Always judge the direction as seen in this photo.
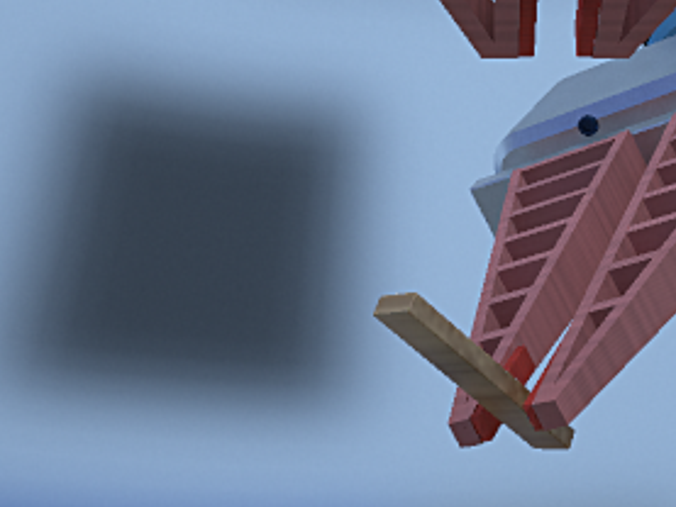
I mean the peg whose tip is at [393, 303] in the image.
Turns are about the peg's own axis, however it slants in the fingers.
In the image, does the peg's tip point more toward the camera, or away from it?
Toward
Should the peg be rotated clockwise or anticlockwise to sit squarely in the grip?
Anticlockwise
